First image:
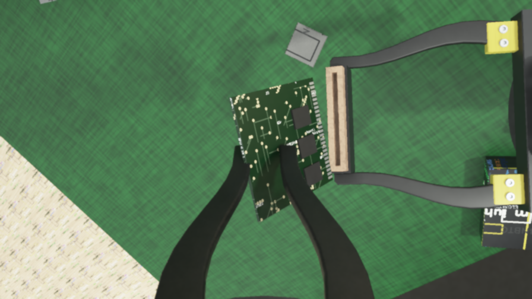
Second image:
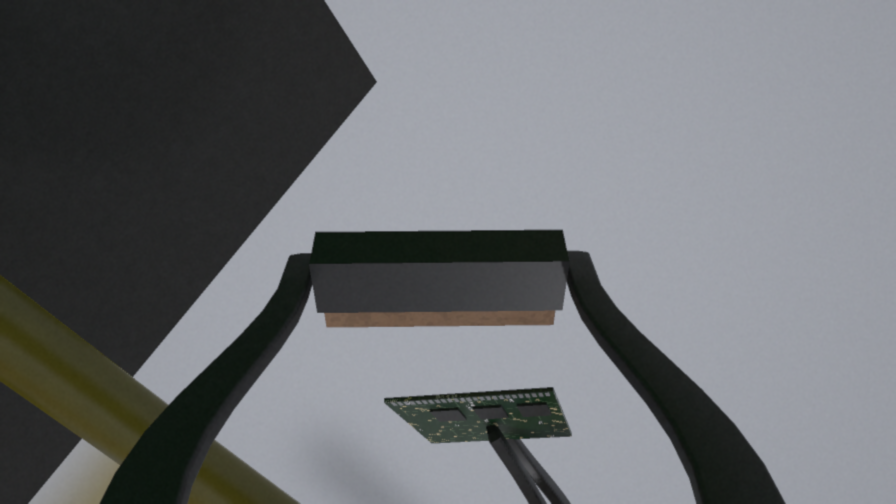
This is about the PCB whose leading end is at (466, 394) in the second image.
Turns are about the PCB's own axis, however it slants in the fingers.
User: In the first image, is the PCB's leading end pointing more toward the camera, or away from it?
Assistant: Away
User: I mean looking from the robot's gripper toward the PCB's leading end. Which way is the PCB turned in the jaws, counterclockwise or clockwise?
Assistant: Counterclockwise
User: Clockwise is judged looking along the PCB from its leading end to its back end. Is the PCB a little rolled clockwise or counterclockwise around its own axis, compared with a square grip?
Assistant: Clockwise
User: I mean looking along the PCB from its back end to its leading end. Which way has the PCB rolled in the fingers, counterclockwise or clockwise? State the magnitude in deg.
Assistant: Counterclockwise, 17°
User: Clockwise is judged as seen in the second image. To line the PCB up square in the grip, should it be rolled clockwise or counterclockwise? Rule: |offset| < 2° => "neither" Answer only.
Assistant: Counterclockwise
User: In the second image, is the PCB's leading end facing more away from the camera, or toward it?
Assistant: Toward
